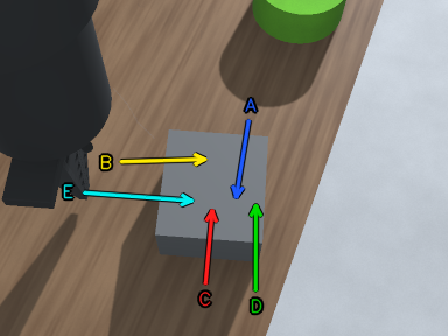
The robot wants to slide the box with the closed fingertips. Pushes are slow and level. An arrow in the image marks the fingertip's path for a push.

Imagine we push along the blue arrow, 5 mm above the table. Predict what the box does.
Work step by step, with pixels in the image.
The push goes from (248, 121) to (236, 196).
In the image, it goes mostly down.
The center of mass is at (213, 195). Projected to the push's height, it's at (213, 202).
The push's line passes right of the center of mass.
Pushing down, right of the center of mass, turns it clockwise.
Answer: It slides, and turns clockwise by about 20° (seen from above).
